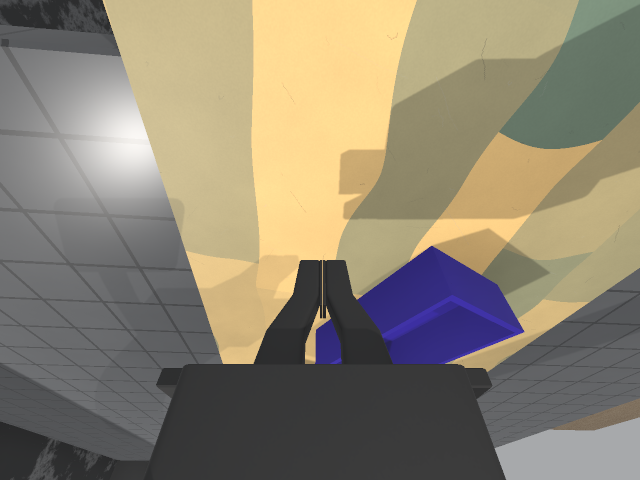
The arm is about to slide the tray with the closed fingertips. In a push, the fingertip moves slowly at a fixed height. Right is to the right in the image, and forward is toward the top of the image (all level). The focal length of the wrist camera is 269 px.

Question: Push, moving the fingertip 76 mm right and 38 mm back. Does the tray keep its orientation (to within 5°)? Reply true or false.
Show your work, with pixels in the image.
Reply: The push goes from (322, 267) to (449, 309).
In the image, it goes mostly right.
The center of mass is at (400, 324). Projected to the push's height, it's at (405, 346).
The push's line passes above the center of mass.
Pushing right, above the center of mass, turns it clockwise.
Answer: false
